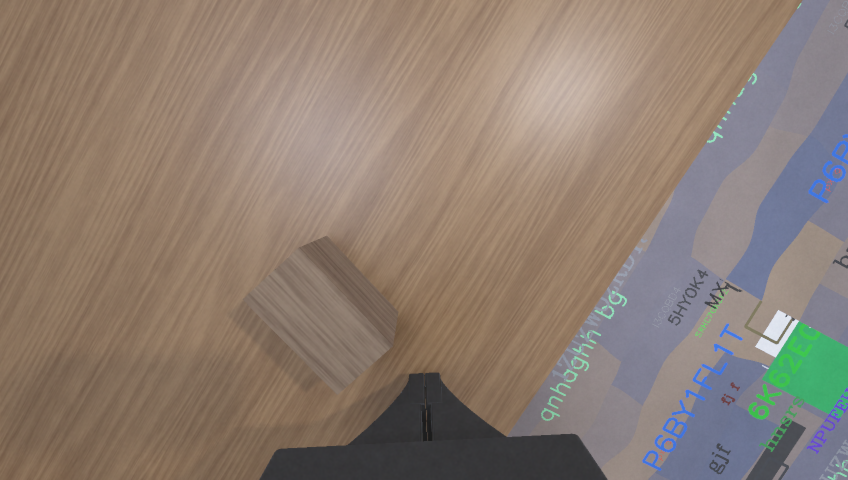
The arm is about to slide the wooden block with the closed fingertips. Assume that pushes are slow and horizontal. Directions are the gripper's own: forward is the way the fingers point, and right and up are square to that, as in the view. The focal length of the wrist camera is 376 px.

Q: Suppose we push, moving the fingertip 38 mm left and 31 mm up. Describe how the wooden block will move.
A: It slides, and turns clockwise by about 40° (seen from above).

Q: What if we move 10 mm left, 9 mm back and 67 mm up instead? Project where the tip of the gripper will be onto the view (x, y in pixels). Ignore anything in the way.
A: (396, 252)
